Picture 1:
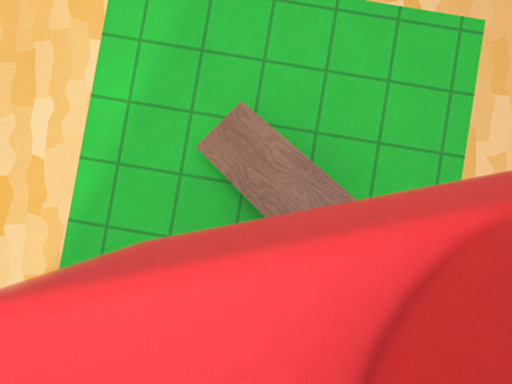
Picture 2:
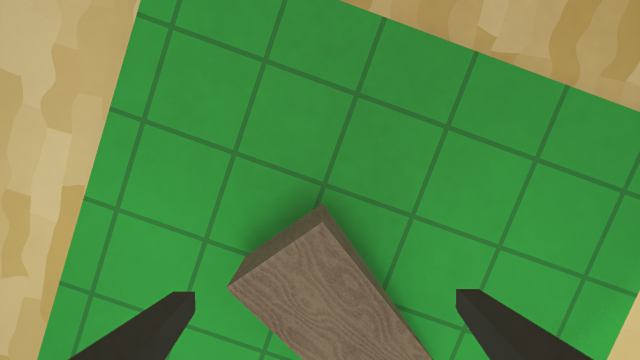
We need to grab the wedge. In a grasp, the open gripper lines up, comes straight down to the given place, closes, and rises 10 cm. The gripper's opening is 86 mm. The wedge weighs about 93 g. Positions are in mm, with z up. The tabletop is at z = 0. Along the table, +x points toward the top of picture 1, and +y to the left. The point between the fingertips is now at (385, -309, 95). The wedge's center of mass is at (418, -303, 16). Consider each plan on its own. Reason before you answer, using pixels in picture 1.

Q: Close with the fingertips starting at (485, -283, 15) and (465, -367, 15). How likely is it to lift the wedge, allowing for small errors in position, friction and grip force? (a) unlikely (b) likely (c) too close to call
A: Open fingertips: (258, 102) and (364, 127)
Their height above the table: 15 mm
Way in: clear.
Between the pads: nothing. They close 13 mm to the side of it.
Answer: a

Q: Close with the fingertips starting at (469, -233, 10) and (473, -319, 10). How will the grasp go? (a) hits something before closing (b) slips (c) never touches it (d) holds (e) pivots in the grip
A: Open fingertips: (196, 123) and (303, 118)
Their height above the table: 10 mm
Way in: clear.
The fingers overlap it by 4 mm from their tips.
They meet a corner or a slope.
That's too steep for friction to hold.
Answer: b
